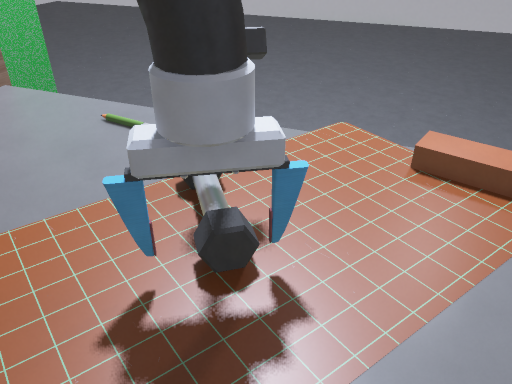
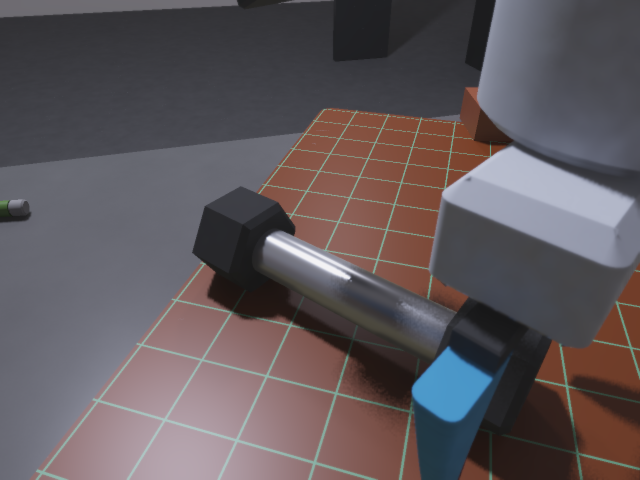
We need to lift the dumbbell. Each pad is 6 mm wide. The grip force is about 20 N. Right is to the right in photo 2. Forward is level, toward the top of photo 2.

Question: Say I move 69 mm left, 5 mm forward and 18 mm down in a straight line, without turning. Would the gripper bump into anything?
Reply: Yes.
